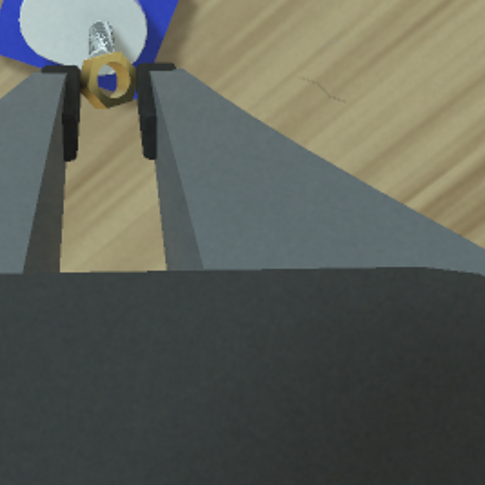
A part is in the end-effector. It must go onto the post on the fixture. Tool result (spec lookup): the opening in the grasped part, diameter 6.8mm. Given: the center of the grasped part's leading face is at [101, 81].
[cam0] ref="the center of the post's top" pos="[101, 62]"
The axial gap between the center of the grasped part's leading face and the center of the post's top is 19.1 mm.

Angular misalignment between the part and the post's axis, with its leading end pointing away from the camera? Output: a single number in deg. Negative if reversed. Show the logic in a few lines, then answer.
Leading end at [101, 81]
10 mm back along its center line: [125, 78]
If it were straight, that would be at [101, 100]
The difference has a component of 18.6 px closer to the camera
At about 5.23 px/mm, that's 18.6 / 5.23 = 3.6 mm
Its tail end leans asin(3.6 / 10) = 21° that way, so its leading end points farther from the camera
Final answer: 21

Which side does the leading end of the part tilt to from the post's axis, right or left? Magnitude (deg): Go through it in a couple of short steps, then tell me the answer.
Leading end at [101, 81]
10 mm back along its center line: [125, 78]
If it were straight, that would be at [101, 100]
The difference has a component of 24.1 px right
At about 5.58 px/mm, that's 24.1 / 5.58 = 4.3 mm
Its tail end leans asin(4.3 / 10) = 25° that way, so its leading end points left
Final answer: Left, 25°

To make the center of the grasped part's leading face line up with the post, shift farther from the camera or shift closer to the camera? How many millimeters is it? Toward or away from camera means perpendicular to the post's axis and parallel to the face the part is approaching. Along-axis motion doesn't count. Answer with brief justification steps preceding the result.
Leading end at [101, 81], post at [101, 62]
Gap along the axis ≈ 19.1 mm
Pushed straight on, it lands at [101, 51]
Its miss has a component of 11.9 px closer to the camera
Scale that way ≈ 4.48 px/mm
Offset = 11.9 / 4.48 = 2.7 mm
Final answer: Farther, 2.7 mm

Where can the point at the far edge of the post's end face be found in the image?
[101, 75]

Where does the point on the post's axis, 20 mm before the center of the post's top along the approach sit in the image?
[101, 96]
